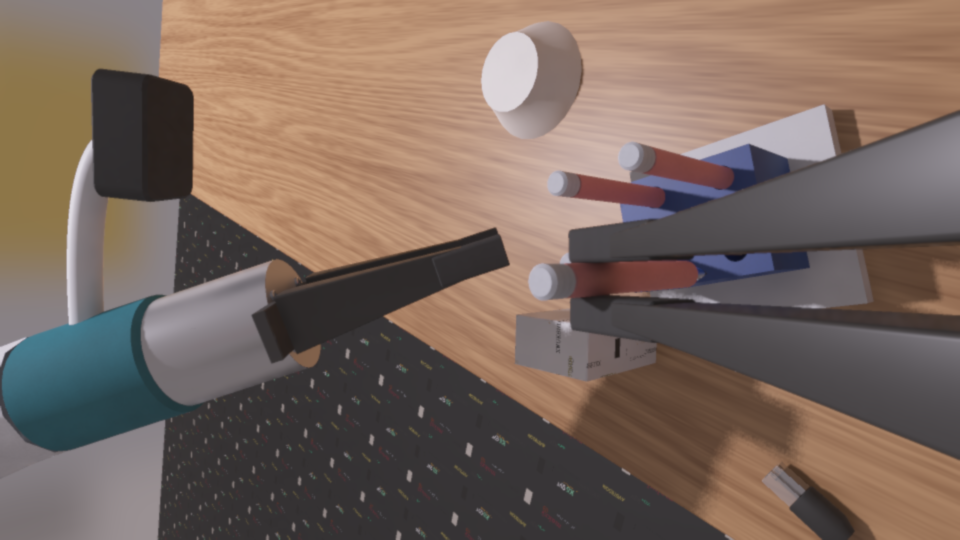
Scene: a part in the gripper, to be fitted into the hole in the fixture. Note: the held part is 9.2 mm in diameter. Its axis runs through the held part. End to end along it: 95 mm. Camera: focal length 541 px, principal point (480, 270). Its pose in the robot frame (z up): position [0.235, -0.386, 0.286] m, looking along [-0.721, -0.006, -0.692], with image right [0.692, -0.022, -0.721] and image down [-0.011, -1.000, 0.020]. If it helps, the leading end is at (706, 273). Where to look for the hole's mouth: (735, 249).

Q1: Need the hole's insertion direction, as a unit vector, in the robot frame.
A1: [0.00, 0.00, -1.00]
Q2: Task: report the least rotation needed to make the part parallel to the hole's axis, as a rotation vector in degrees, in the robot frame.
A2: [0, 0, 0]
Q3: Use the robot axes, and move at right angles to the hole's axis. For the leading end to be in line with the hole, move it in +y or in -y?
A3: +y
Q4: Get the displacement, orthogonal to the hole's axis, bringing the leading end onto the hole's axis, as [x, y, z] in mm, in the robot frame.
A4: [-0.6, 8.9, 0.0]
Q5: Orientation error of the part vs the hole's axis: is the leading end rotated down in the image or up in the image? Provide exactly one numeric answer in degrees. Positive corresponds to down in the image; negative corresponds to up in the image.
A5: 0
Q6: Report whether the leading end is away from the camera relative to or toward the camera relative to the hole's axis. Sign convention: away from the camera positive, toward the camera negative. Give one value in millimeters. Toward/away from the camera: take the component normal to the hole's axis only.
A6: -1
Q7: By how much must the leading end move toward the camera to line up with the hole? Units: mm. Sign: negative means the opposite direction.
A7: -1
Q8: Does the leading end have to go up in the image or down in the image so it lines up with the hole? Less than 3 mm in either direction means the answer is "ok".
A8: Up
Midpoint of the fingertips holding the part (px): (589, 279)
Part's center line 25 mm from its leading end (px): (673, 274)
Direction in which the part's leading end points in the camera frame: [0.72, -0.02, 0.69]
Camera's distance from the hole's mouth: 24.3 cm
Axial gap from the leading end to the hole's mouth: 29 mm
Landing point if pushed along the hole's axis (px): (737, 271)
